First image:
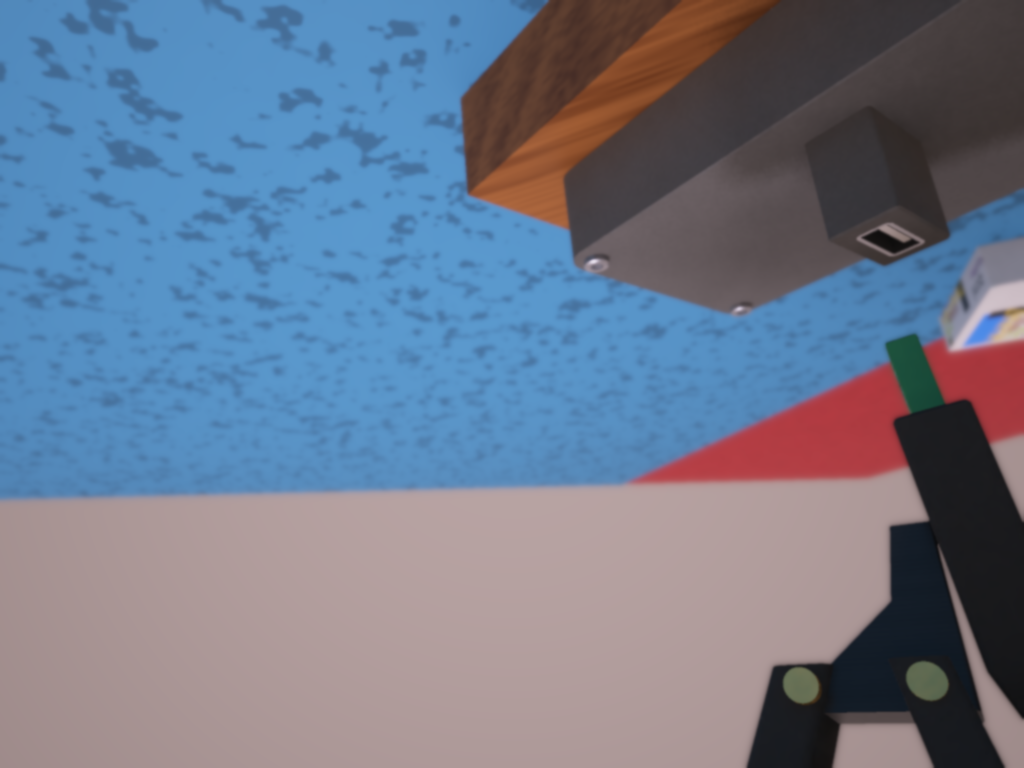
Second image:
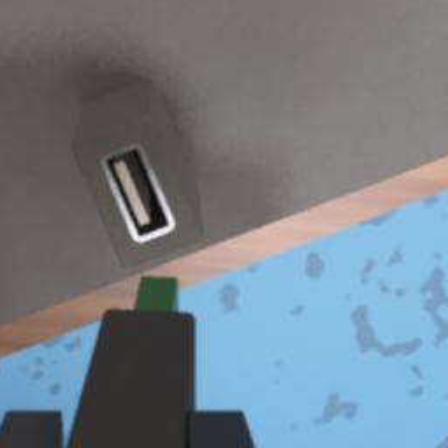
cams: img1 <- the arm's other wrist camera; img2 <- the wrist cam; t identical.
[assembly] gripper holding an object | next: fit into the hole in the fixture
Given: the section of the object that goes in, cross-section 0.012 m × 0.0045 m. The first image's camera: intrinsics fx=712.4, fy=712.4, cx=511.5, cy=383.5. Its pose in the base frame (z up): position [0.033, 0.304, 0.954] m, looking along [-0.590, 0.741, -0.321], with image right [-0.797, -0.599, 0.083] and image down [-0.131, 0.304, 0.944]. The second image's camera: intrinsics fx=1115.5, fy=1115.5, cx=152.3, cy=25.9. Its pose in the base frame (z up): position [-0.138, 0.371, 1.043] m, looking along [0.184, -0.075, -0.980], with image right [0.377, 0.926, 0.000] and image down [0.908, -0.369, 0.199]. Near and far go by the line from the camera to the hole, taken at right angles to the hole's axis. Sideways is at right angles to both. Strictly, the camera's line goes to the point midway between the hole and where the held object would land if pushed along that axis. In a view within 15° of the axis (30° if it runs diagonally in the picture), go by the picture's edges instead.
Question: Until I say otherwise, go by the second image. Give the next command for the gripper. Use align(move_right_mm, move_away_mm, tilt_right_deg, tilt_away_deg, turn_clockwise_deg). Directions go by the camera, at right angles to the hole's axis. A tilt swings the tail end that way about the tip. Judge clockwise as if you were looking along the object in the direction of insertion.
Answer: align(-3.0, -8.2, 5, -2, -22)
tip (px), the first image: (902, 349)
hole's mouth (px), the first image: (890, 240)
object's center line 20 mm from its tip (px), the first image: (952, 471)
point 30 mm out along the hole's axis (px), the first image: (938, 403)
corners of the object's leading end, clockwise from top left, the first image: (883, 342), (916, 331), (920, 356), (890, 365)
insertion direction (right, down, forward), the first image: [-0.08, -0.94, 0.32]
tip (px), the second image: (159, 321)
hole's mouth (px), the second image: (137, 193)
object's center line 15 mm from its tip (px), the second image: (147, 389)
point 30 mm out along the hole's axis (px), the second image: (134, 285)
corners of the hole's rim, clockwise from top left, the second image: (104, 160), (137, 147), (170, 225), (138, 238)
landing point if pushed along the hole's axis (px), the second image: (158, 248)
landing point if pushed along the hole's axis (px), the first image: (868, 225)
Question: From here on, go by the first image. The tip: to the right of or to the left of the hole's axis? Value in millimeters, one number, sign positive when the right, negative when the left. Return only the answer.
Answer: -3
